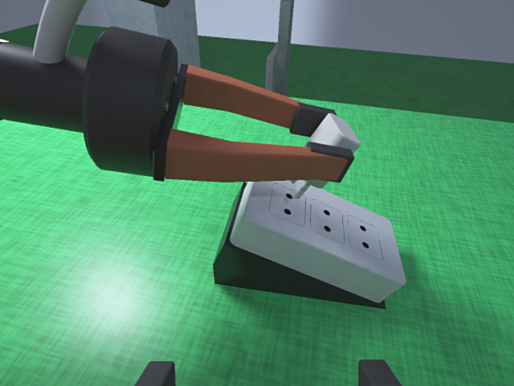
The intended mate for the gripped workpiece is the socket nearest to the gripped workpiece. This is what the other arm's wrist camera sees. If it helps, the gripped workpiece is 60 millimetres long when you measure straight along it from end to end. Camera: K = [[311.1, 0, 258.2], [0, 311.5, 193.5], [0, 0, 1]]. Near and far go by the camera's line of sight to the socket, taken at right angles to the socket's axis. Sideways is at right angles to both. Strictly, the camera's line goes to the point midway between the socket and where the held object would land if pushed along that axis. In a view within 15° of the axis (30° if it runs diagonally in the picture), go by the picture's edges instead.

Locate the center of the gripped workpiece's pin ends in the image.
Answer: (294, 189)
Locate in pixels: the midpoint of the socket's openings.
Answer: (288, 203)
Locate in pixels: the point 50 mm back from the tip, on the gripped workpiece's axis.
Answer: (335, 139)
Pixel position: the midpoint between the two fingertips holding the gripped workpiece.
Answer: (337, 144)
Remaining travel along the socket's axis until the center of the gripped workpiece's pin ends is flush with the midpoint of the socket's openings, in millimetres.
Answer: 12.3 mm
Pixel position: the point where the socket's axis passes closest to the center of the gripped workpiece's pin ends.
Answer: (295, 193)
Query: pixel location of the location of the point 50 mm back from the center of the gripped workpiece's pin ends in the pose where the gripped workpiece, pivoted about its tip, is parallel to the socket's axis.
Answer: (328, 139)
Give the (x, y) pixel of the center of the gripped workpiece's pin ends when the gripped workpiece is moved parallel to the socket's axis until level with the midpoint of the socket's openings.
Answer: (287, 200)
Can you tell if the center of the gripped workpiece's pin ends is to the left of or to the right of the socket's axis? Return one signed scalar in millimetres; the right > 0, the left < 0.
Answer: -2.3
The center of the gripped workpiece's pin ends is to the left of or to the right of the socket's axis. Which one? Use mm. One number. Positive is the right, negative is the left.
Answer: -2.3
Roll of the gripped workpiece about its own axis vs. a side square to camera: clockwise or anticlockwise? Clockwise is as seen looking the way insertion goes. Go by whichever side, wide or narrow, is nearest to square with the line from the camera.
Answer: Anticlockwise
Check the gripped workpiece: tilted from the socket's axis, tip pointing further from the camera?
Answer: No
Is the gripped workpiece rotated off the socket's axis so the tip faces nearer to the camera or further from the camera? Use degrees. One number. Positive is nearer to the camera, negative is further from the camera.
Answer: +8
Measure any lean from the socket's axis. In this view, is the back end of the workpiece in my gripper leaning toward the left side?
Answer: No
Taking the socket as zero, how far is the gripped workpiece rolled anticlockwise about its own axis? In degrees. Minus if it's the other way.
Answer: +13
